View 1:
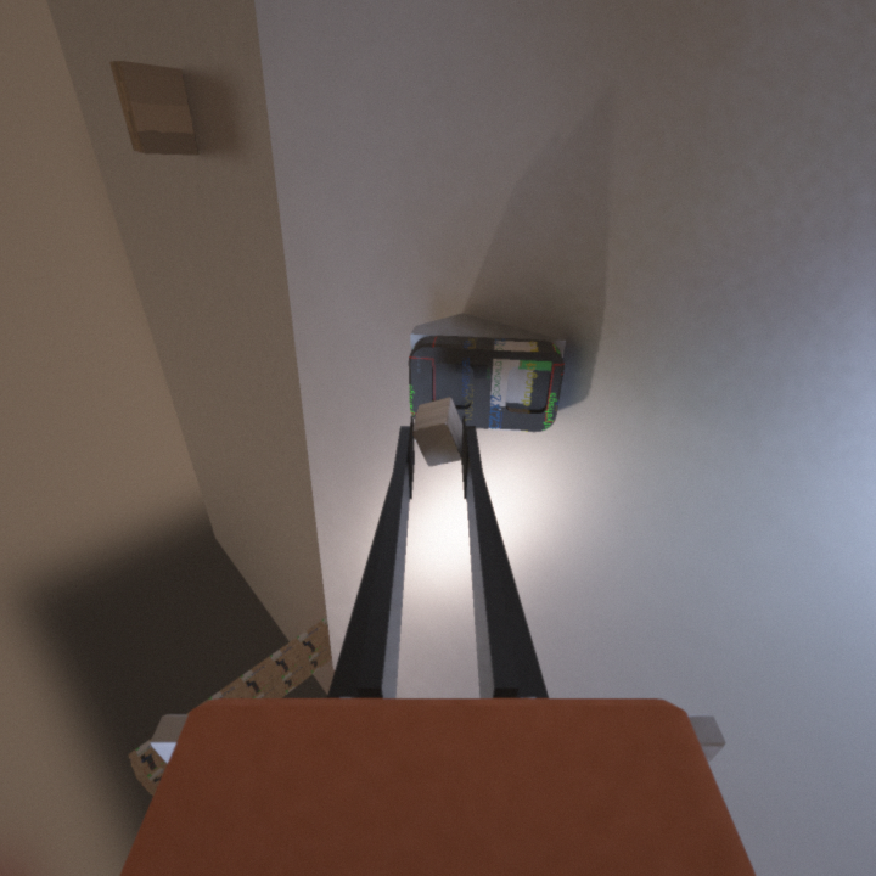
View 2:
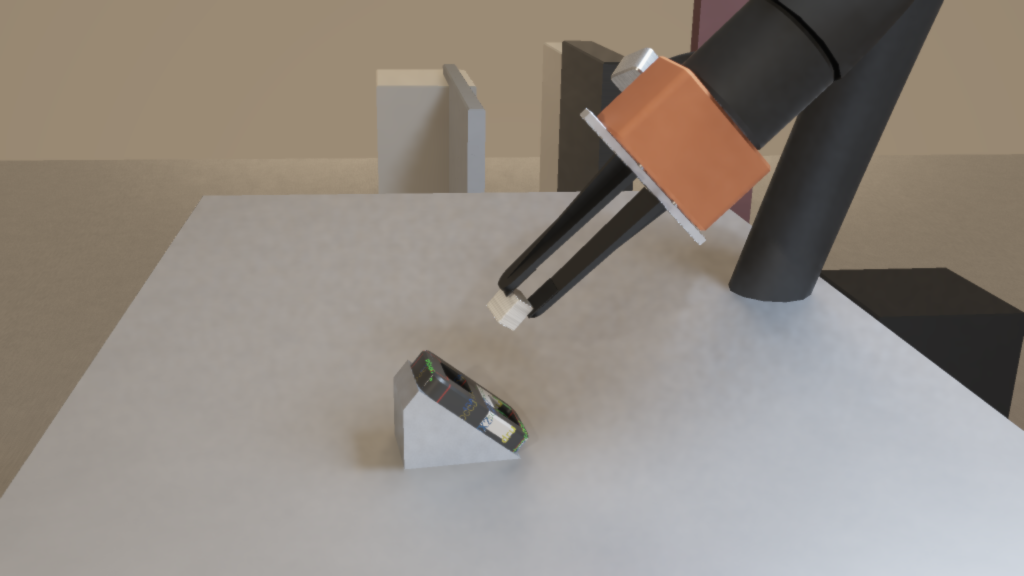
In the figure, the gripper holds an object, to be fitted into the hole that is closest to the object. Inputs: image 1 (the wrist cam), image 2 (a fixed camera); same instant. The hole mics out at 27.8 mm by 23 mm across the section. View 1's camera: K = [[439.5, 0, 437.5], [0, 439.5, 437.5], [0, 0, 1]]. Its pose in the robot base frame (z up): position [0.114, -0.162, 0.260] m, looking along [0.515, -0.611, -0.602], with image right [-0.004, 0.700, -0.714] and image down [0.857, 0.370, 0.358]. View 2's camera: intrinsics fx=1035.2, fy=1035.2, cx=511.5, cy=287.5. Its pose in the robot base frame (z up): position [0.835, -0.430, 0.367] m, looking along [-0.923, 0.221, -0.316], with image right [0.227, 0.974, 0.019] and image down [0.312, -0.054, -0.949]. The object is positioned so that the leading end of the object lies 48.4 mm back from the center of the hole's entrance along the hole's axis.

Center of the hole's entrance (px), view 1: (452, 387)
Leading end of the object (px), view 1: (442, 419)
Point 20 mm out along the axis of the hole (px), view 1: (448, 402)
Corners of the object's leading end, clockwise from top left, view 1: (418, 405), (451, 396), (465, 433), (434, 440)
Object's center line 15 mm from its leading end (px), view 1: (438, 438)
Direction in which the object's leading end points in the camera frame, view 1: [0.12, -0.59, 0.80]
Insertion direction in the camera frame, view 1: [0.12, -0.51, 0.85]
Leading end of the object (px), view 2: (499, 318)
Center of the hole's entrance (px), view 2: (456, 377)
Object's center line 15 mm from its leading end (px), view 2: (514, 301)
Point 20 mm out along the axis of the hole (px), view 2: (474, 354)
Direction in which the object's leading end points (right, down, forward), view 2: [-0.64, 0.74, 0.20]
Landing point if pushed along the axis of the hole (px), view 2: (454, 374)
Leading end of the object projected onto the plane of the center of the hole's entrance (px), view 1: (451, 377)
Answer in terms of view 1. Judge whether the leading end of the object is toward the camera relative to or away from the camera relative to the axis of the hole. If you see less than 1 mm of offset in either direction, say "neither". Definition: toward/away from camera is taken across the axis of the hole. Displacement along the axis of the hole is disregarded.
Toward
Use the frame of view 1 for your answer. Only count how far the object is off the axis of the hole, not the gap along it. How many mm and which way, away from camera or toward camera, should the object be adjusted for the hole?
5 mm away from the camera.
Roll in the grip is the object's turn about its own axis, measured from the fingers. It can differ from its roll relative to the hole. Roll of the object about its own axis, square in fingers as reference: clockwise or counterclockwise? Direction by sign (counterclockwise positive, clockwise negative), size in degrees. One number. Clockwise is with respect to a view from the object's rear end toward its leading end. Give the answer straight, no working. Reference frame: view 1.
20.6
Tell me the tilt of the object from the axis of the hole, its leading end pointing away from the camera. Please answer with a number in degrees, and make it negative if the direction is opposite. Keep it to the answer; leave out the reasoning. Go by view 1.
-5.6
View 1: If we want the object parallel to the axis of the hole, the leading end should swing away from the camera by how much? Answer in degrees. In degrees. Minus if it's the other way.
5.6
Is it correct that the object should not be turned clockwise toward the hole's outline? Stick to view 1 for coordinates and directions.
No
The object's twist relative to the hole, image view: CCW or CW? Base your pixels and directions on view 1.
CCW
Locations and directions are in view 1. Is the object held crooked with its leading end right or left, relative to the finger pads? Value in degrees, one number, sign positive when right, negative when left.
7.0
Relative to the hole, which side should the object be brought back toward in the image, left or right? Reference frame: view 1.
Right
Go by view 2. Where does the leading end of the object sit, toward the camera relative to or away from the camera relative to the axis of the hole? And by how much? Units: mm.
Away, 5 mm
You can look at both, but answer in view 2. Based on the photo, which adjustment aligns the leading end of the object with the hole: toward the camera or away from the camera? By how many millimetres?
Toward, 5 mm
